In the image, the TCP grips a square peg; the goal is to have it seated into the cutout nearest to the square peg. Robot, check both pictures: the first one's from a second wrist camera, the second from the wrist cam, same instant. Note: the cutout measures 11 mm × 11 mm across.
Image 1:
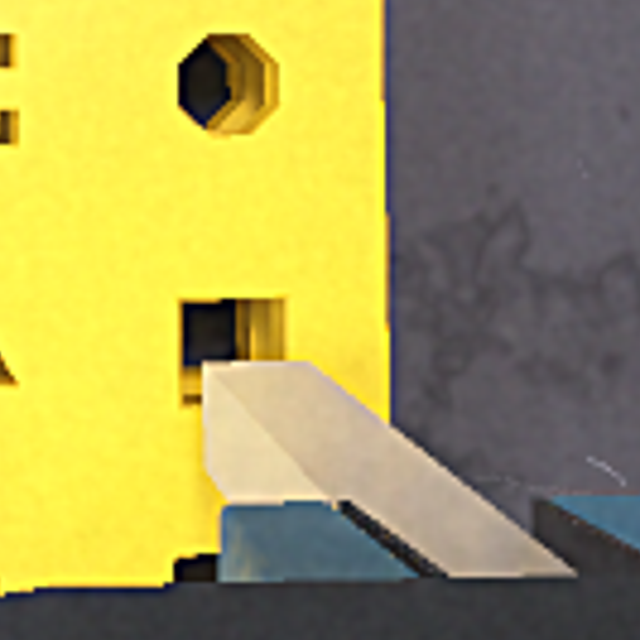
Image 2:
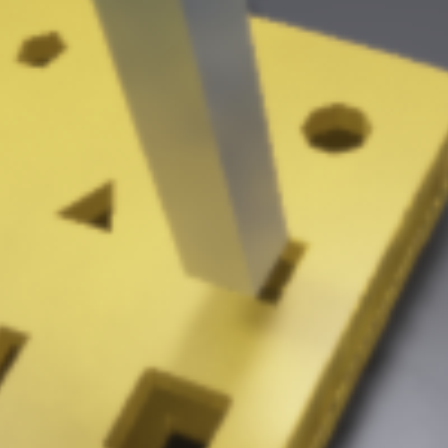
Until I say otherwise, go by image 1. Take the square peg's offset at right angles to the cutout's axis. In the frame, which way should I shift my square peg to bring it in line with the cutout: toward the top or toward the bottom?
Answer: top
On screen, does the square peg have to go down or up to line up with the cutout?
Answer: Up
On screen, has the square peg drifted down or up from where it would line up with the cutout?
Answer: Down
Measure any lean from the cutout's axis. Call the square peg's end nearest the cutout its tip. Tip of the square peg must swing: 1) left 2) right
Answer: 1
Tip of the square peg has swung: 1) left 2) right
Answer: 2
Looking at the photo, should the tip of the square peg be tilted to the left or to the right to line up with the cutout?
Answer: To the left.
